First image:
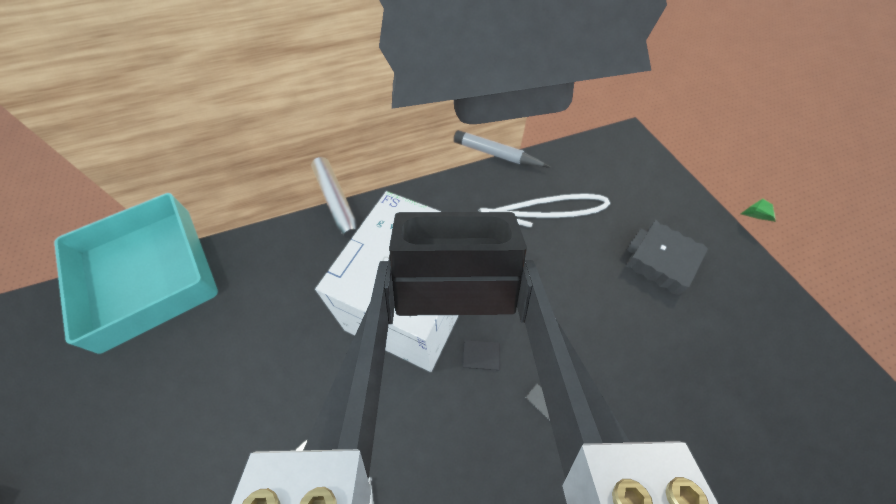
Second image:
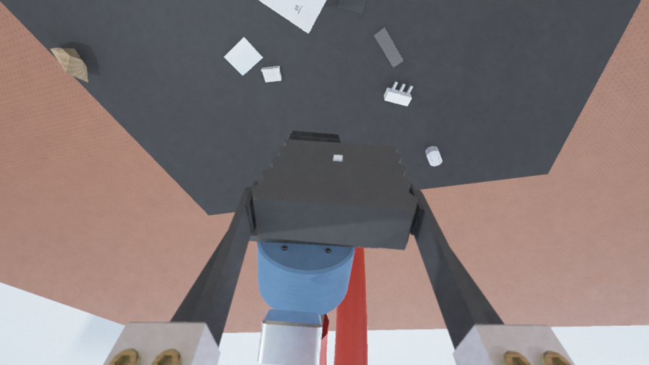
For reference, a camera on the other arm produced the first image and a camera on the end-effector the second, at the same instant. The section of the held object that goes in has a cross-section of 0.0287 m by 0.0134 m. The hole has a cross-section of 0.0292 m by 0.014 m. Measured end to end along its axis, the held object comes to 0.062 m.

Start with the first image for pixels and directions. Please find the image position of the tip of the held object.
(511, 109)
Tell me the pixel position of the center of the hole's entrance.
(456, 229)
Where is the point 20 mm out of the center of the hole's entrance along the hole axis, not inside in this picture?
(458, 158)
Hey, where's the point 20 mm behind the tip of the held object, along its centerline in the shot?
(512, 16)
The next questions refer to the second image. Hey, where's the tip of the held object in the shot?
(340, 153)
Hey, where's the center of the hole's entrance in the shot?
(314, 155)
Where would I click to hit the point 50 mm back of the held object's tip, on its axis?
(333, 205)
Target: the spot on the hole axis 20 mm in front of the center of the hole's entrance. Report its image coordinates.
(313, 167)
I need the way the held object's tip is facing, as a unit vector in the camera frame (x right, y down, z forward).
[0.11, -0.49, 0.87]
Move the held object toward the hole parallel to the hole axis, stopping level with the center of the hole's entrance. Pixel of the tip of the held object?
(336, 139)
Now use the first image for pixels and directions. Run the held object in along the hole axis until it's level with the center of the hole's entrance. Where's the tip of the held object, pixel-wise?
(500, 207)
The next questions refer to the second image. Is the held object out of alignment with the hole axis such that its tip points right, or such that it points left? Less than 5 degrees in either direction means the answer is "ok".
right
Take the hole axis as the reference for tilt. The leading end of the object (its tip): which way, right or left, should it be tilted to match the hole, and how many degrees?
Left, 8°
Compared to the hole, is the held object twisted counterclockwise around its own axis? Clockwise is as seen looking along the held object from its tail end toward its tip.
yes
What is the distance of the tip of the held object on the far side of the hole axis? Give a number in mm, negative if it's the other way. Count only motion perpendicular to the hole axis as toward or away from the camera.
-9.6
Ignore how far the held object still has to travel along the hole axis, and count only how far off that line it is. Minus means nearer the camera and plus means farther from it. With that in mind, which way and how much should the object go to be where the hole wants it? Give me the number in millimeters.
+9.6 mm
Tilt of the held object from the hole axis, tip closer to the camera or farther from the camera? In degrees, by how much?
closer, 4 degrees
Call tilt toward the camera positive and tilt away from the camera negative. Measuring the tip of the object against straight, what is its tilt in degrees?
+4°
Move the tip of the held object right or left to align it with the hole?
left
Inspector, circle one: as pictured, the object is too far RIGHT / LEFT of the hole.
Right
